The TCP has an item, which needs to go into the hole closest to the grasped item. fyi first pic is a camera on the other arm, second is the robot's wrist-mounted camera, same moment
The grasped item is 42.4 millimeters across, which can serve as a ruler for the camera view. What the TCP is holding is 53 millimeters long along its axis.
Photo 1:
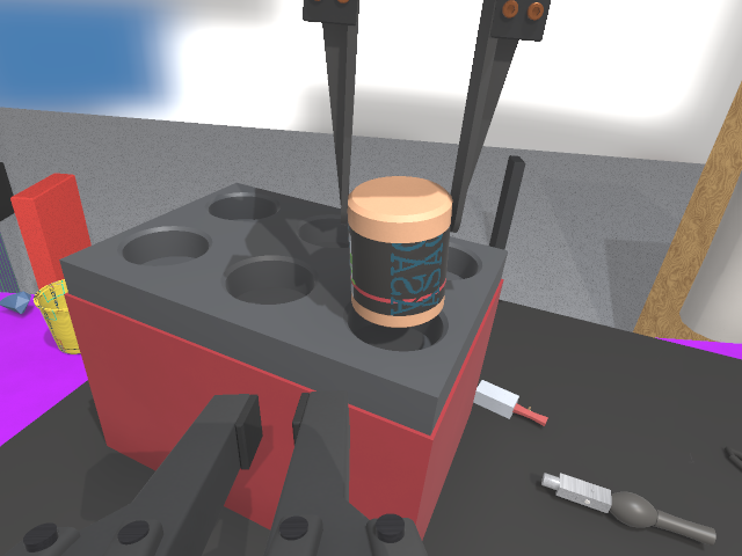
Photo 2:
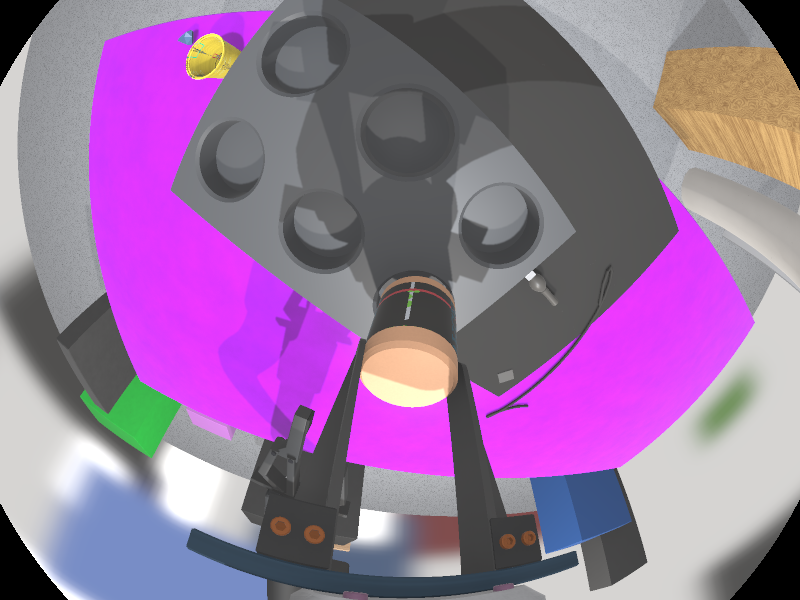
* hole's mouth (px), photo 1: [395, 317]
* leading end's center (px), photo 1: [397, 301]
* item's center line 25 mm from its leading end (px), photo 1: [398, 254]
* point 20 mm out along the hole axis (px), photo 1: [400, 280]
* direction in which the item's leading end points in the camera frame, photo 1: [0.02, 0.83, 0.55]
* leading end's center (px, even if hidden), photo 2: [417, 307]
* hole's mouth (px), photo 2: [413, 307]
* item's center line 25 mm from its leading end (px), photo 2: [413, 336]
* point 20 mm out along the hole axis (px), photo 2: [414, 328]
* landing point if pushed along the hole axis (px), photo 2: [417, 301]
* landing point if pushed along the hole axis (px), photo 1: [396, 312]
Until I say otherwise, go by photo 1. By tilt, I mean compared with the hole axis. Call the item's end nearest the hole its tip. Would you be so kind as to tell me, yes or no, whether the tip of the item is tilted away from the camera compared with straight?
Yes
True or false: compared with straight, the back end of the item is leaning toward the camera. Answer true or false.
true
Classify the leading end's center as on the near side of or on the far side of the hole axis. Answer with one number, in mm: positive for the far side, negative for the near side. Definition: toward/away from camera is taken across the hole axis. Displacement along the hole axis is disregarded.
4.4
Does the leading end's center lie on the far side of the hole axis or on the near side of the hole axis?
far side
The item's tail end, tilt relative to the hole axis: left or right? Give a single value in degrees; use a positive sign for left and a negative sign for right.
5
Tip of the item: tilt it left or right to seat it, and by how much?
Left by 5°
